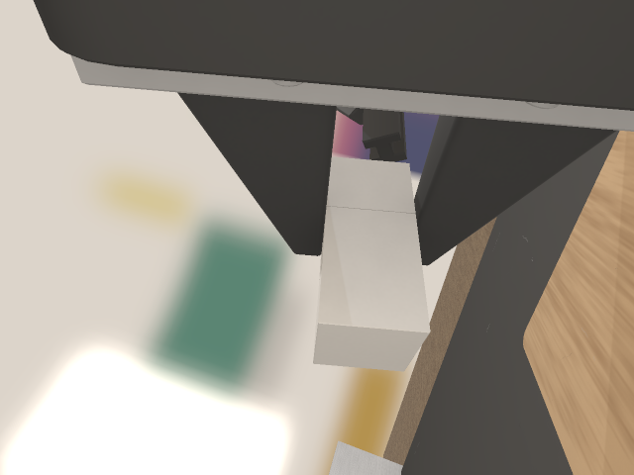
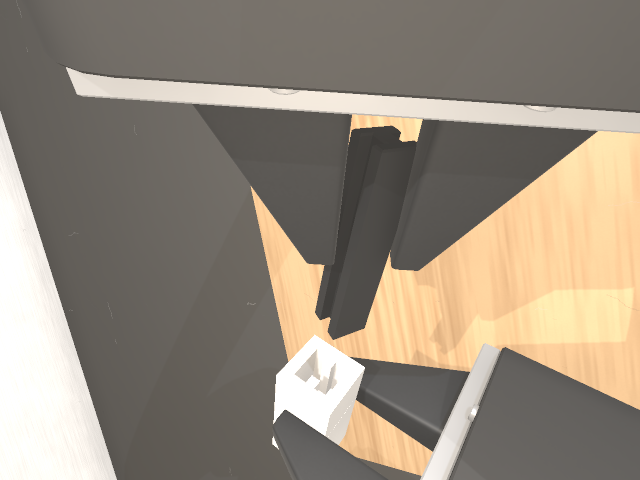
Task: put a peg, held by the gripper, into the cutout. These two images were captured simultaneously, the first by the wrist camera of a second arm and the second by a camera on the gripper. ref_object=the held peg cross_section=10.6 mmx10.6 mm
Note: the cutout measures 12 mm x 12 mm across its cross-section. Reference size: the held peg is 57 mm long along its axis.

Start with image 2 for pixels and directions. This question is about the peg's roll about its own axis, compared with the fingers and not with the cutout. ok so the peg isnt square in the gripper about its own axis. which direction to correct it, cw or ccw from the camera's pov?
cw
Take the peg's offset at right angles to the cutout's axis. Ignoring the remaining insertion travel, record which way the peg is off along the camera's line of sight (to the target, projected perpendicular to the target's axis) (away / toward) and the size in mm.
Away, 6.1 mm
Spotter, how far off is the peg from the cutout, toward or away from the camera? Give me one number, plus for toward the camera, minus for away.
-6.1 mm
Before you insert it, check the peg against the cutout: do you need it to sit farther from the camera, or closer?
Closer
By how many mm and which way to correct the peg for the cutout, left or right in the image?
2.4 mm left
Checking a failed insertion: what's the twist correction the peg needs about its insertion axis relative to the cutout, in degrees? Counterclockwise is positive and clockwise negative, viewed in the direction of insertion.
25°
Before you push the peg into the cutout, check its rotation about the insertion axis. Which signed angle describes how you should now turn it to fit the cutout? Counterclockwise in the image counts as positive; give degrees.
+25°
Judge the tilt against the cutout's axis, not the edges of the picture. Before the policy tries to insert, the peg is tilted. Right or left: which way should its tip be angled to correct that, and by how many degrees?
Right, 2 degrees
